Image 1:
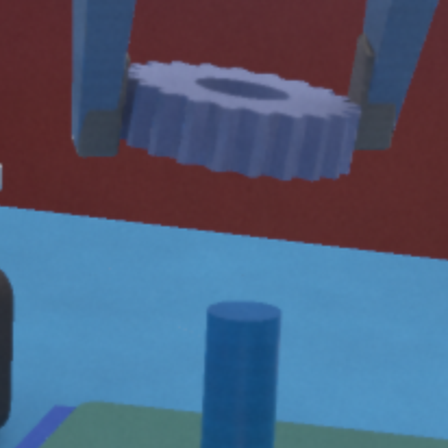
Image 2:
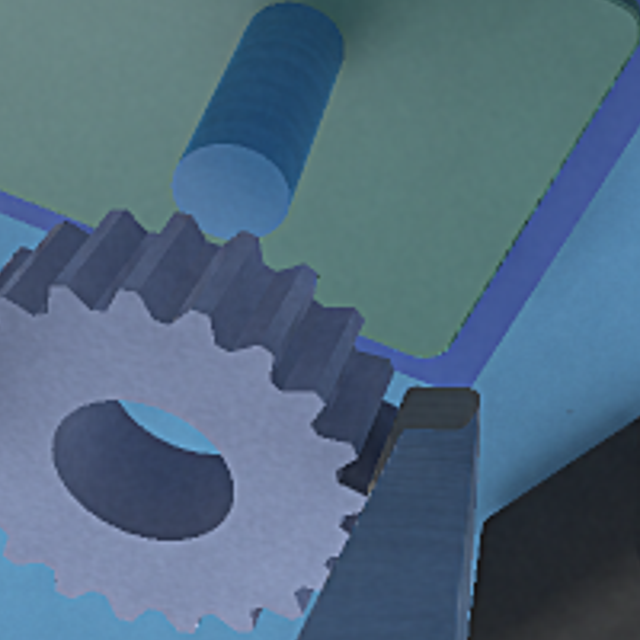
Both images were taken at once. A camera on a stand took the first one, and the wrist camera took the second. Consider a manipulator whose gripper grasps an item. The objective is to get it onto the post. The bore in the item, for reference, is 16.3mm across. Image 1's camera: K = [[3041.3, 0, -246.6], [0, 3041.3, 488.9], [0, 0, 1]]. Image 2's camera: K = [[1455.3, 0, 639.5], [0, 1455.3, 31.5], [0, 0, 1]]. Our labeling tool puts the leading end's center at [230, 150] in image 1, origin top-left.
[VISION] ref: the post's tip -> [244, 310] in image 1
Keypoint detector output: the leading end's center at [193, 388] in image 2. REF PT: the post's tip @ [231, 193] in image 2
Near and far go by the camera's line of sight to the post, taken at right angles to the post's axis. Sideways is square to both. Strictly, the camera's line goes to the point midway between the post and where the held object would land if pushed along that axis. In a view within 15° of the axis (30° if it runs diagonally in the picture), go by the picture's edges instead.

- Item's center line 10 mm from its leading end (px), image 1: [241, 92]
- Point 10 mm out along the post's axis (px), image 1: [247, 254]
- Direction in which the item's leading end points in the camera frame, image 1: [-0.13, 0.94, 0.32]
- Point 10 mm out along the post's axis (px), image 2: [206, 250]
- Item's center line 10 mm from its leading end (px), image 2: [145, 467]
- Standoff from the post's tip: 28 mm
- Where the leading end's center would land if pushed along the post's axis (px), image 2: [263, 209]
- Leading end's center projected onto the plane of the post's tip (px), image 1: [222, 308]
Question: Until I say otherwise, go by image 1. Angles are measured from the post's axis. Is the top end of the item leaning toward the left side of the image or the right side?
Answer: Right side
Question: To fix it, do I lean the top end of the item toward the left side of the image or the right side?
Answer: Left side
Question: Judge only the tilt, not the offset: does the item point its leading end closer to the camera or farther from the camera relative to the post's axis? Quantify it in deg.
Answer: 2° closer
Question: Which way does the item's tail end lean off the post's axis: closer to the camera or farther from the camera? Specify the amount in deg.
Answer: 2° farther
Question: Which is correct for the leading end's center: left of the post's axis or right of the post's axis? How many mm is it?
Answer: 4 mm left
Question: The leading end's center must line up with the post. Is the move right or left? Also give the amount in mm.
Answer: 4 mm right
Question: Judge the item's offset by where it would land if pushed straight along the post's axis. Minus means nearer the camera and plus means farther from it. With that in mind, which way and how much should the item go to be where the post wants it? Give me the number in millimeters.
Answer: -1 mm
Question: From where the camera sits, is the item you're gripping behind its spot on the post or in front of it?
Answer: Behind
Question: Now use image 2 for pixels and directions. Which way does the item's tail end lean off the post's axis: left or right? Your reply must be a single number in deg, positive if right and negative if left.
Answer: -7
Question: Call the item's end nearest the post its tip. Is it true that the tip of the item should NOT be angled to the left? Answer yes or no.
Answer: no
